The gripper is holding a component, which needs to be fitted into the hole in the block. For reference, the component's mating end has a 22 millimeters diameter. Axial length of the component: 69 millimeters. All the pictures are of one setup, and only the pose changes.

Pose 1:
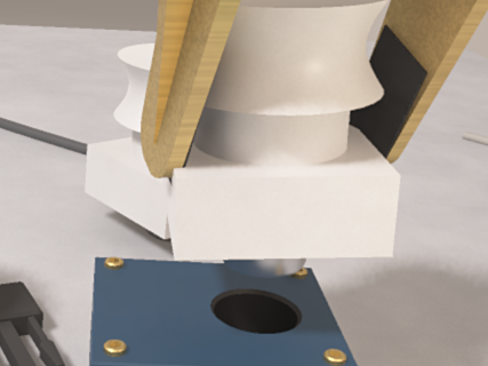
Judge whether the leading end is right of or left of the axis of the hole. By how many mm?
right, 0.1 mm
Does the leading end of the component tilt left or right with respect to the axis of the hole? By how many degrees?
right, 4°
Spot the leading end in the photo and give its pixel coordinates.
(263, 259)
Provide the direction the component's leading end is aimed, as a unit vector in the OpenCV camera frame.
[-0.01, 0.94, 0.33]

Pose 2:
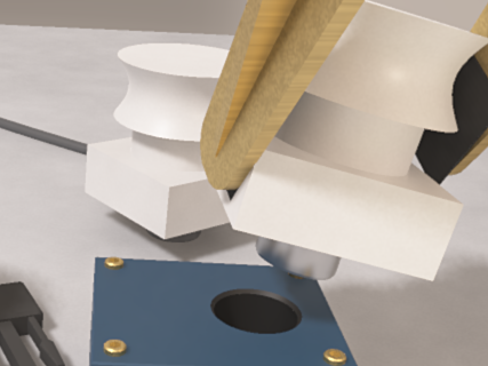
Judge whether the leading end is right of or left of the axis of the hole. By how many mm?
right, 8.1 mm
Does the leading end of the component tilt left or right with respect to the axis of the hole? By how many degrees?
left, 11°
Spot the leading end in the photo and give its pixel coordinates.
(294, 261)
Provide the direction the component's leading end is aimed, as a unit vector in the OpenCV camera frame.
[-0.28, 0.93, 0.25]

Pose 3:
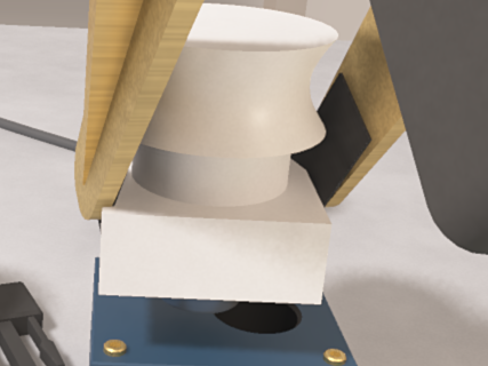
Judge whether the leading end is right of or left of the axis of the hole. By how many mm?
left, 15.1 mm
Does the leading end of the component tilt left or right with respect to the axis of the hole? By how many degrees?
right, 1°
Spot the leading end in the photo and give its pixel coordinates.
(199, 292)
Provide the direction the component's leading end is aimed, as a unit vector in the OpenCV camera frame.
[-0.06, 0.93, 0.35]

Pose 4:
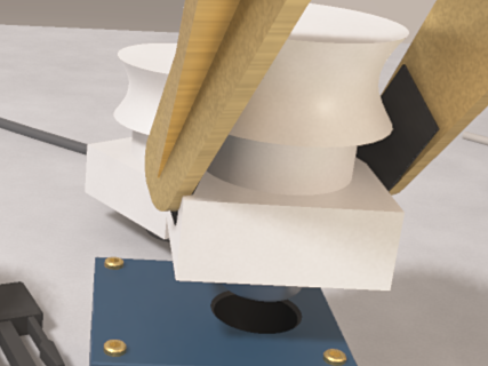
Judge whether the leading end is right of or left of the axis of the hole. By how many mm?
0.0 mm
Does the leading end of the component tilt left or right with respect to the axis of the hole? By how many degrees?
0°
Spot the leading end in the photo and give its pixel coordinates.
(259, 281)
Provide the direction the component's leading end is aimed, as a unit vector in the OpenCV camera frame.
[-0.08, 0.94, 0.34]

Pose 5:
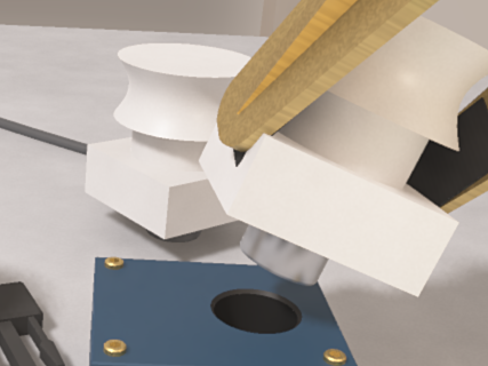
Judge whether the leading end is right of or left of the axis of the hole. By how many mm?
right, 3.7 mm
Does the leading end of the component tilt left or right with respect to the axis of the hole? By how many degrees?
left, 19°
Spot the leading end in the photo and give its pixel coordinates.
(276, 264)
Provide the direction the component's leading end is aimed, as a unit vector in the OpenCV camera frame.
[-0.42, 0.89, 0.19]

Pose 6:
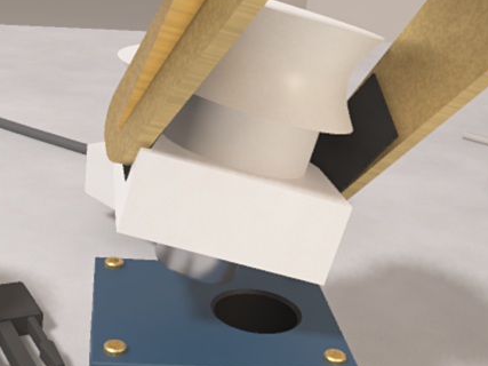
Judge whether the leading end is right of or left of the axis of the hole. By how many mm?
left, 17.4 mm
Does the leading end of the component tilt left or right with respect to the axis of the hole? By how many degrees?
left, 11°
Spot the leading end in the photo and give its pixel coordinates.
(194, 265)
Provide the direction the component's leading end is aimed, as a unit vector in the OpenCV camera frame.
[-0.28, 0.93, 0.25]

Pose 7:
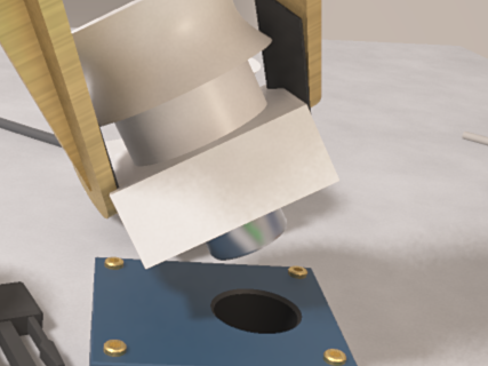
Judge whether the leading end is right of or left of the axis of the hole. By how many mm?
left, 4.0 mm
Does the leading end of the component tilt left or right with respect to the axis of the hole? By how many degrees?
right, 30°
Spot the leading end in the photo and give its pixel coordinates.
(249, 240)
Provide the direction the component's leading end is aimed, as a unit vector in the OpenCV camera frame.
[0.42, 0.89, 0.19]

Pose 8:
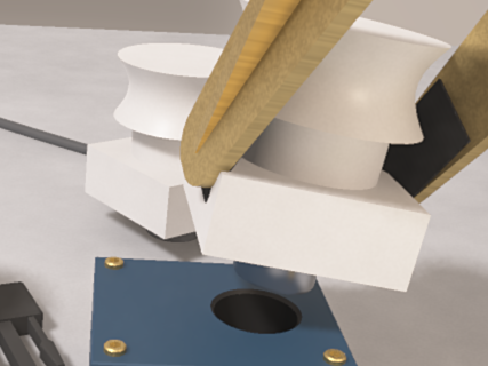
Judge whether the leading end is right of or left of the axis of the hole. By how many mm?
right, 3.1 mm
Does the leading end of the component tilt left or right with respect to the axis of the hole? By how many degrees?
left, 7°
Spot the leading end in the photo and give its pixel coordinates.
(272, 276)
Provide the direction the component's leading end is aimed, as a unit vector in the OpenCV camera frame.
[-0.21, 0.94, 0.27]
